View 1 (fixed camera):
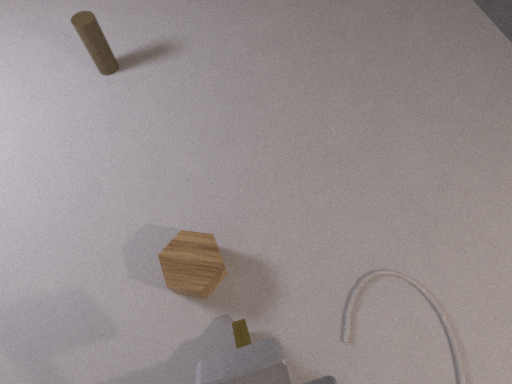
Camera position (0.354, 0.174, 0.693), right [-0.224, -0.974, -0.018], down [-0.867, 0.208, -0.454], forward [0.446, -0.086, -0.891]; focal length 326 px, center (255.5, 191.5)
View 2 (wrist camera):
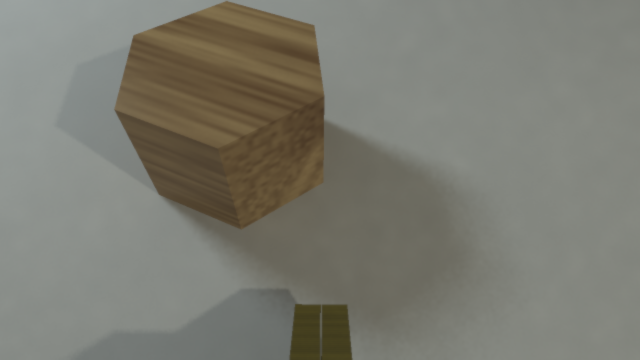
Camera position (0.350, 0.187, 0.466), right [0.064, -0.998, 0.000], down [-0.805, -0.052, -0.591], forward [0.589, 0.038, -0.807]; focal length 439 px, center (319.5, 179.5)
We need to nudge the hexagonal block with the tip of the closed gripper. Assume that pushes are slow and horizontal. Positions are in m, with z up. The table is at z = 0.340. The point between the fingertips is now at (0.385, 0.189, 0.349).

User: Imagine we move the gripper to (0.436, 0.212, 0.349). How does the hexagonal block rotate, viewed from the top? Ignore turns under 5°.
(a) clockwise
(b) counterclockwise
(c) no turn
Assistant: c

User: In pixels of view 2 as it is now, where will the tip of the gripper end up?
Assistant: (262, 175)

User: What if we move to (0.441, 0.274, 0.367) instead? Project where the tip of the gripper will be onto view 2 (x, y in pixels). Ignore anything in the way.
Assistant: (60, 117)

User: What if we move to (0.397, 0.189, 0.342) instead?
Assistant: (323, 302)

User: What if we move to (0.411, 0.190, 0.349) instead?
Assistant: (323, 247)

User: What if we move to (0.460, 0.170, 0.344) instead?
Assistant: (385, 137)
